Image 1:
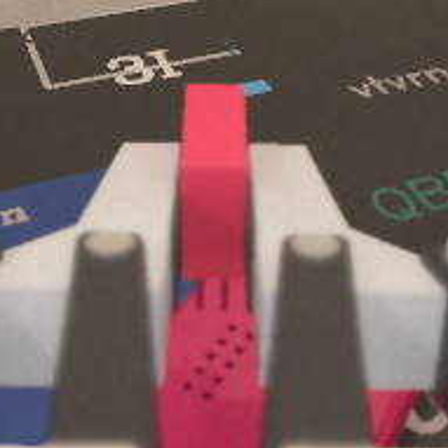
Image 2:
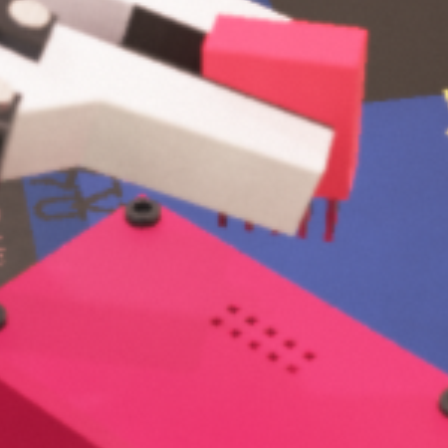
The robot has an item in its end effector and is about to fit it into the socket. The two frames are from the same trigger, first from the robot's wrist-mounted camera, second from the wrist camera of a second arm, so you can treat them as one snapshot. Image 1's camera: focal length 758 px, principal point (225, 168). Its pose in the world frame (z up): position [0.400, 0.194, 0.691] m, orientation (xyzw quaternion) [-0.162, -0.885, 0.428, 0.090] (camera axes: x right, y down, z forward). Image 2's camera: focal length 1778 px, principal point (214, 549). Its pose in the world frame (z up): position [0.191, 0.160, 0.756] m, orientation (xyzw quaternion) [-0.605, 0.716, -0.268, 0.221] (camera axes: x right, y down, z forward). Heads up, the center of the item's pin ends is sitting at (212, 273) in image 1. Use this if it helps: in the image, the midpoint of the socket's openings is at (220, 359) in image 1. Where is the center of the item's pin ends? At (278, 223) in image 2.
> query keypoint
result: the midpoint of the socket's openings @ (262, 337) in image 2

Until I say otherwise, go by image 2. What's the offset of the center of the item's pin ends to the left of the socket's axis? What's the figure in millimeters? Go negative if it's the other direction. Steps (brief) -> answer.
Tip at (278, 223), socket at (262, 337)
Gap along the axis ≈ 19.1 mm
Pushed straight in, it lands at (273, 332)
Its miss has a component of 10.5 px to the right
Scale that way ≈ 7.21 px/mm
Offset = 10.5 / 7.21 = 1.5 mm
So: -1.5

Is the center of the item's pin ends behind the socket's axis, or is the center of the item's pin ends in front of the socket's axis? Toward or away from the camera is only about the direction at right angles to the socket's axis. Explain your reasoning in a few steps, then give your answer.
Image 2: tip at (278, 223), socket at (262, 337)
Image 1: tip at (212, 273), socket at (220, 359)
Let g be the gap along the axis, d the offset away from image 2's camera, and s the offset to the right in image 2
s ≈ 1.5 mm
In image 2 it looks 14.9 mm out along the axis: 0.74 g + 0.68 d = 14.9
In image 1 it looks -1.5 mm across the axis (right is positive): -0.99 d - 0.17 s = -1.5
Solving: g = 19.0 mm, d = 1.3 mm
So: Behind

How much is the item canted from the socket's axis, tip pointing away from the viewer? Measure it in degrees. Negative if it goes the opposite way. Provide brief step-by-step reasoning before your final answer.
If it were straight, the item would be seen about 51° from end-on
It's seen about 51° from end-on
Its rear end leans 51 - 51 = 0°
So: 0

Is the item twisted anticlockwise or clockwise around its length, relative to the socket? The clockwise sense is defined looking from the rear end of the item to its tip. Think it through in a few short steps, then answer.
Across its tip, its midline runs from (221, 215) to (334, 231)
Matched to the socket, that would run from (235, 198) to (322, 248)
So it's rolled about 31° anticlockwise
So: Anticlockwise

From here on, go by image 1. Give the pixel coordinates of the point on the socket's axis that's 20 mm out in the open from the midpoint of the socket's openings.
(222, 275)

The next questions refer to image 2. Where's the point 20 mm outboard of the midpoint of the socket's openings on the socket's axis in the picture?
(266, 223)

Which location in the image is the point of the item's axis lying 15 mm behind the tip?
(282, 128)

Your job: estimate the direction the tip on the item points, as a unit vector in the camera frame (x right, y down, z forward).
[-0.01, 0.65, 0.76]

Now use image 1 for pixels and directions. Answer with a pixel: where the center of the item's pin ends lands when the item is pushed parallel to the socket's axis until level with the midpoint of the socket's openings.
(211, 353)
